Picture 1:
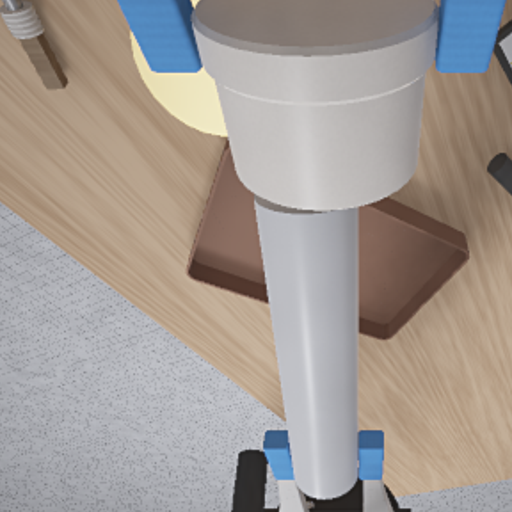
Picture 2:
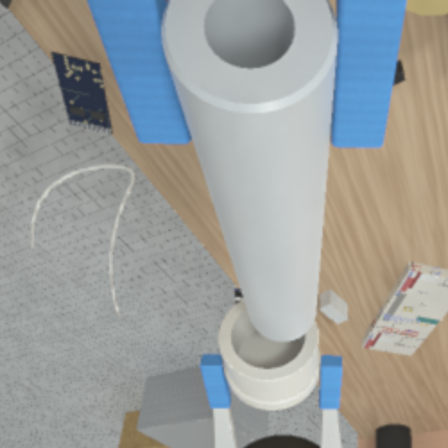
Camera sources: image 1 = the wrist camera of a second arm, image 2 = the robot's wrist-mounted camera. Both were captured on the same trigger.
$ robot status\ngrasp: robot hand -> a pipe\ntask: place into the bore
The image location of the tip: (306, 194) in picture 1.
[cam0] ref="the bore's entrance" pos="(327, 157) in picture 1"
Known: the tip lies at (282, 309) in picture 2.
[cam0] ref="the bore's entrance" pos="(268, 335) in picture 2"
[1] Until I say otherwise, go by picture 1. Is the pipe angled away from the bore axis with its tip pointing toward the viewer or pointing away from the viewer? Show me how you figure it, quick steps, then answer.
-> Tip at (306, 194)
50 mm back along its center line: (317, 345)
If it were straight, that would be at (321, 322)
The difference has a component of 24.4 px toward the viewer
At about 2.2 px/mm, that's 24.4 / 2.2 = 11.1 mm
Its back end leans asin(11.1 / 50) = 13° that way, so its tip points away from the viewer
Answer: Away
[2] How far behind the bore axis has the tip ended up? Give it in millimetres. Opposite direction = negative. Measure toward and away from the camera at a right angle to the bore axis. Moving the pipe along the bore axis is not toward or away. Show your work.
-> Picture 1: tip at (306, 194), bore at (327, 157)
Picture 2: tip at (282, 309), bore at (268, 335)
Let g be the gap along the axis, d the offset away from picture 1's camera, and s the offset to the right in picture 1
s ≈ -6.0 mm
In picture 1 it looks 8.5 mm out along the axis: 0.88 g - 0.48 d - 0.01 s = 8.5
In picture 2 it looks 9.5 mm out along the axis: 0.51 g + 0.82 d + 0.24 s = 9.5
Solving: g = 12.6 mm, d = 5.5 mm
Answer: 5.5
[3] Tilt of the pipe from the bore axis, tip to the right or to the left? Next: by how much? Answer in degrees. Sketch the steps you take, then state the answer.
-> Tip at (306, 194)
50 mm back along its center line: (317, 345)
If it were straight, that would be at (321, 322)
The difference has a component of 5.6 px to the left
At about 2.94 px/mm, that's 5.6 / 2.94 = 1.9 mm
Its back end leans asin(1.9 / 50) = 2° that way, so its tip points to the right
Answer: Right, 2°
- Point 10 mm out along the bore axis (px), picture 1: (330, 195)
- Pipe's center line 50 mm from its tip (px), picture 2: (275, 247)
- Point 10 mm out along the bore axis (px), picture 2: (266, 322)
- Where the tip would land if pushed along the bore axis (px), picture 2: (284, 325)
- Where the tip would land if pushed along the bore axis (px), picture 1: (300, 147)
